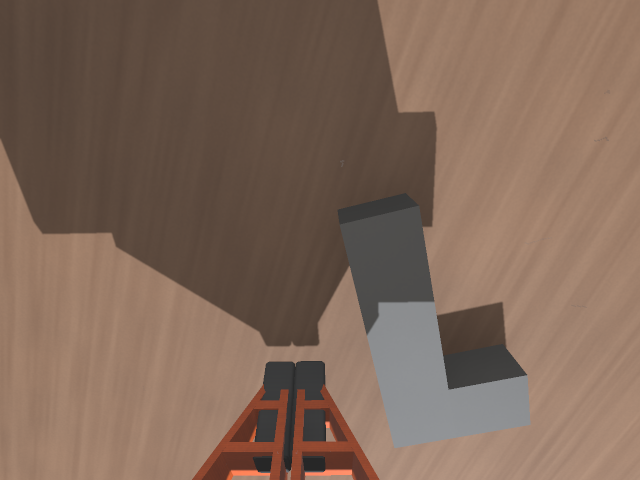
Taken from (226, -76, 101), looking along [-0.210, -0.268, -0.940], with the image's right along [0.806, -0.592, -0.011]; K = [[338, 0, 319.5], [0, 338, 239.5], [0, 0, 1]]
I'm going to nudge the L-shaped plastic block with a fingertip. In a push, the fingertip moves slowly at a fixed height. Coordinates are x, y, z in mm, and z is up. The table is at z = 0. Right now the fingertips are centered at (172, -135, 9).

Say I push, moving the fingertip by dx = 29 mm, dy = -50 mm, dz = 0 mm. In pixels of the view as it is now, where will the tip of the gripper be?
(445, 423)

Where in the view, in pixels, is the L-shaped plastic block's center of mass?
(418, 343)

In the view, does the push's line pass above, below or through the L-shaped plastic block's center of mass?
Below it

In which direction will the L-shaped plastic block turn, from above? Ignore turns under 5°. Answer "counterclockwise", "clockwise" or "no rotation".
counterclockwise
